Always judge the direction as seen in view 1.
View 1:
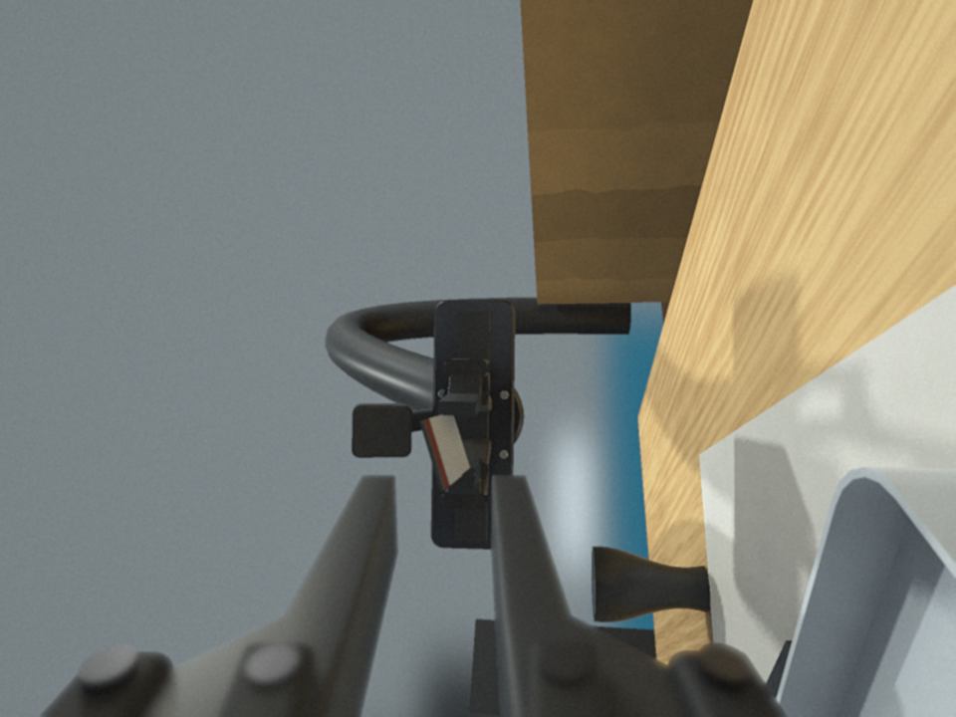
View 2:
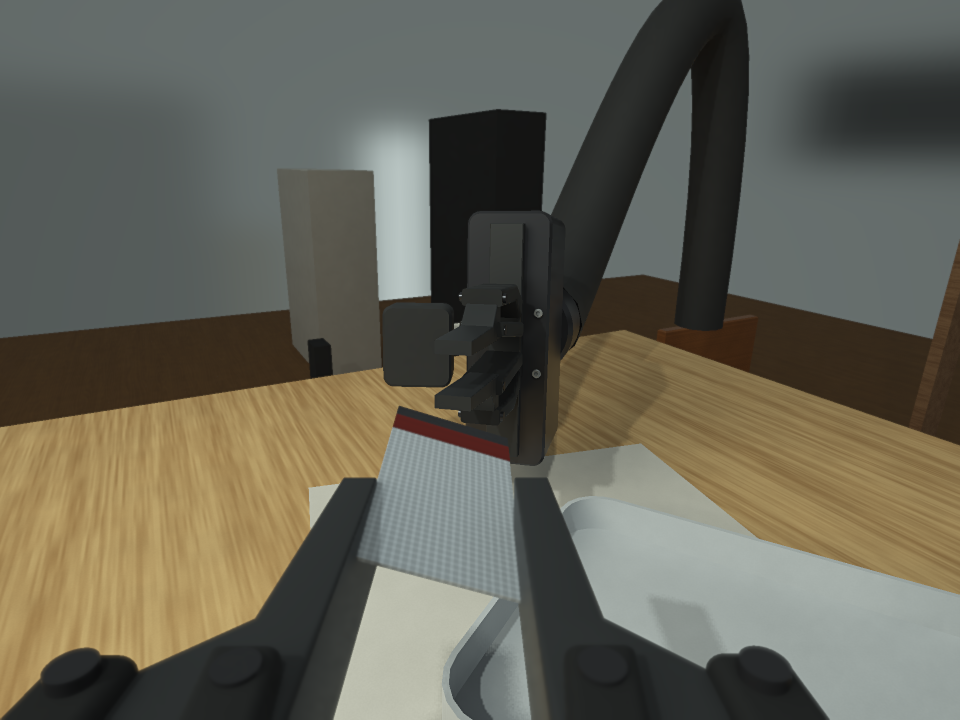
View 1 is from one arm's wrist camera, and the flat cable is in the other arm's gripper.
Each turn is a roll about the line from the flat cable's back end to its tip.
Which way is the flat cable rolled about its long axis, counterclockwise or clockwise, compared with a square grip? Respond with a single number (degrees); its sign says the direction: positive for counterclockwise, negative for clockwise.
19

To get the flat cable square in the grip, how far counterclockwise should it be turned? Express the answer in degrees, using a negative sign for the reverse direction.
-19

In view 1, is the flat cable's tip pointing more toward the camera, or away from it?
toward

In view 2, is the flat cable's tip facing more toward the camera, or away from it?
away
